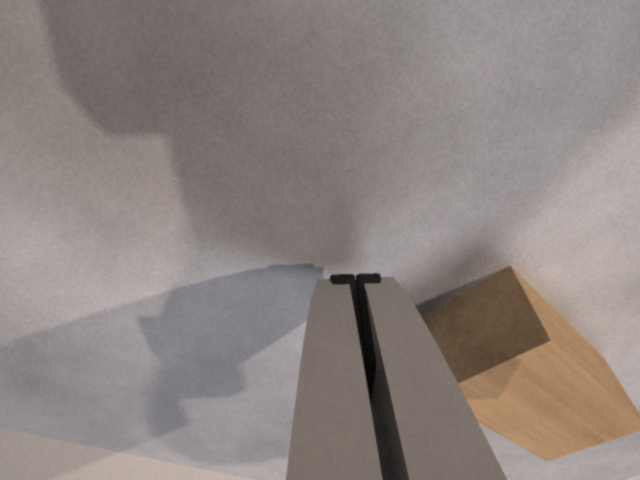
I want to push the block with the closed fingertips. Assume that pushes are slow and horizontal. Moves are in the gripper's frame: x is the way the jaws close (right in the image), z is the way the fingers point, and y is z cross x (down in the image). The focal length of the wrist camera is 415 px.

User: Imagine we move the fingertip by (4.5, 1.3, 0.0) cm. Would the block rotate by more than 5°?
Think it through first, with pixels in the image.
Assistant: The push goes from (353, 299) to (517, 326).
In the image, it goes mostly right.
The center of mass is at (530, 374).
The push's line passes above the center of mass.
Pushing right, above the center of mass, turns it clockwise.
Answer: Yes
